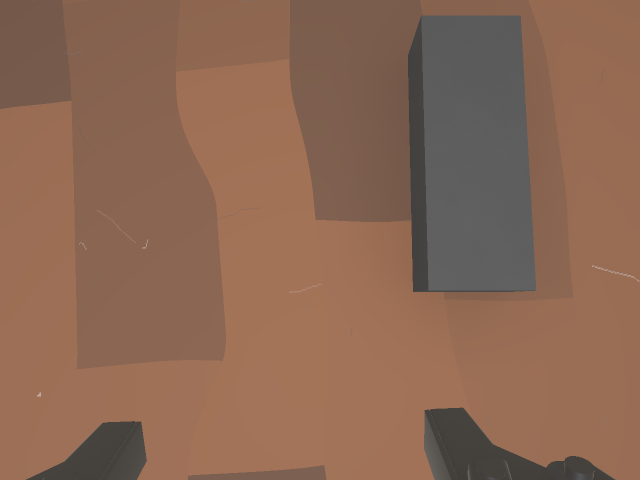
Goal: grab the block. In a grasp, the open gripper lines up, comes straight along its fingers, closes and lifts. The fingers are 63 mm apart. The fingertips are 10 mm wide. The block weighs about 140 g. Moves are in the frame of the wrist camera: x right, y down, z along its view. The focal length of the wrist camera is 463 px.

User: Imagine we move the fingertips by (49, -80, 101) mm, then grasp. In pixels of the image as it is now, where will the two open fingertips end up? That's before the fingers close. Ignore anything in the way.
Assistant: (341, 161) and (483, 155)

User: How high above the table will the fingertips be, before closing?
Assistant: 14 mm

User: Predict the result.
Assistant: A finger hits the block on the way in.
